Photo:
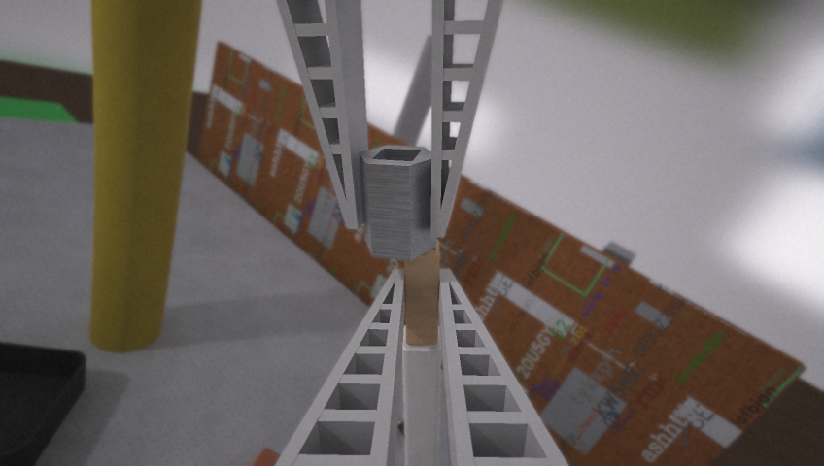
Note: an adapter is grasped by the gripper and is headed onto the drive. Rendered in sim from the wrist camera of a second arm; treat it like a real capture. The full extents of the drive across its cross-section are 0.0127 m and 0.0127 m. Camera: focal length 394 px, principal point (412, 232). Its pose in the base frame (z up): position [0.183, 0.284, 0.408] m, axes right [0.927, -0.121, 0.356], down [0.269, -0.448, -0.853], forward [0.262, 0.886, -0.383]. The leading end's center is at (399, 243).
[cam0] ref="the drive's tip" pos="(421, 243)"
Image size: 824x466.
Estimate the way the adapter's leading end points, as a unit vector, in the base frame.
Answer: [0.37, 0.00, -0.93]

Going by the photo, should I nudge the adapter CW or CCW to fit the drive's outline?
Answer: Nudge it 12° CCW.

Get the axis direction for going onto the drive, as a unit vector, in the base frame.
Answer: [0.37, 0.00, -0.93]

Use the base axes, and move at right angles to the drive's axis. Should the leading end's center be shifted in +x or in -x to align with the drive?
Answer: +x

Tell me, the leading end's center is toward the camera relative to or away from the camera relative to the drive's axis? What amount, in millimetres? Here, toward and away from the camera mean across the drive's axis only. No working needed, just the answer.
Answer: 0 mm

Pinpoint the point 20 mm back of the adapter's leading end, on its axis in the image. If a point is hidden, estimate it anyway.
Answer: (398, 191)

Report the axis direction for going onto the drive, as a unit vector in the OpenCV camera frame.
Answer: [0.01, 0.89, 0.45]

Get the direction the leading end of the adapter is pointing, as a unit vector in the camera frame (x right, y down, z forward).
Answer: [0.01, 0.89, 0.45]

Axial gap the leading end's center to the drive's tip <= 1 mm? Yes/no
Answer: yes

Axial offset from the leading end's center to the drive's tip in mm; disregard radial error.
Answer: 0 mm

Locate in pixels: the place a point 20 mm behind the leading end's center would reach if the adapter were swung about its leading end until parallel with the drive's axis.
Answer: (398, 191)

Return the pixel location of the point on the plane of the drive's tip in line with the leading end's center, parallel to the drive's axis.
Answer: (399, 244)

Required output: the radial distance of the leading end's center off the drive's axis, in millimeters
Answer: 8

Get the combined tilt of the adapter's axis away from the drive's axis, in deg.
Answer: 0
